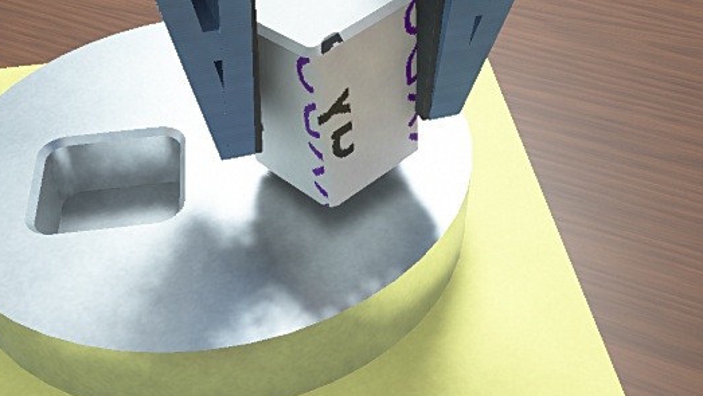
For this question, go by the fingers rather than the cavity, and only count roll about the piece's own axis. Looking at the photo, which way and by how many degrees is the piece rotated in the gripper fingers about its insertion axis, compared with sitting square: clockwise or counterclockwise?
counterclockwise, 23°

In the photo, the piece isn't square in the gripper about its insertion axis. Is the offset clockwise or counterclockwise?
Counterclockwise

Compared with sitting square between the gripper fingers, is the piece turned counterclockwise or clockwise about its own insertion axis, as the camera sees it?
Counterclockwise

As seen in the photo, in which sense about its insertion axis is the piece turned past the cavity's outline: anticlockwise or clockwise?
anticlockwise

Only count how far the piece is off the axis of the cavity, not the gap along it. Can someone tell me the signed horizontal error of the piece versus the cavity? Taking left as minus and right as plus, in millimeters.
+32 mm

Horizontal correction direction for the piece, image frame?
left

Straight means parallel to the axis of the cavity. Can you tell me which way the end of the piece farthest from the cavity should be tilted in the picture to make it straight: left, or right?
Right

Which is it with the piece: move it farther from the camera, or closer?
Move it farther from the camera, 6 mm.
